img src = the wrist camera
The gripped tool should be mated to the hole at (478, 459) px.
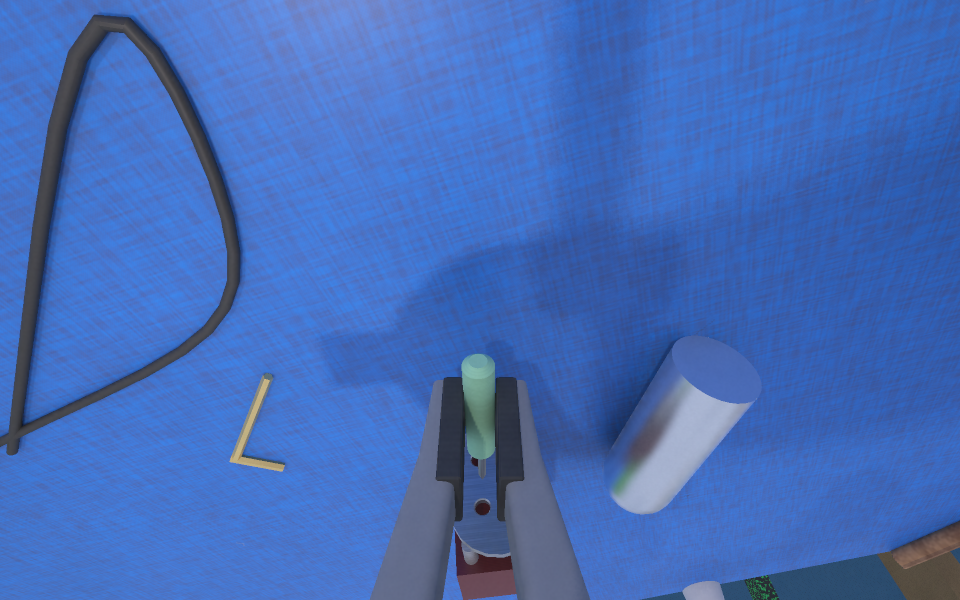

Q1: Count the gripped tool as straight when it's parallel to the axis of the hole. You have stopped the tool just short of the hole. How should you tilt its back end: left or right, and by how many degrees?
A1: Left, 3°

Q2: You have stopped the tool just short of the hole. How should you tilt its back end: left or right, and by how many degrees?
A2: Left, 3°

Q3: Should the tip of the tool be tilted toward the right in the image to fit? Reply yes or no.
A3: yes

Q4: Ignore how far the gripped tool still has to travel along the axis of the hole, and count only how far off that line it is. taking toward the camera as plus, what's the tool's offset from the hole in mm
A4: +13.8 mm

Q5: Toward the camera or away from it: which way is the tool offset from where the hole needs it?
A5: Toward

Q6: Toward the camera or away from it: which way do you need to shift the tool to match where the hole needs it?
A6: Away

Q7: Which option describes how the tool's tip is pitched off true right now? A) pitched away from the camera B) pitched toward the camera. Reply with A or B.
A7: A
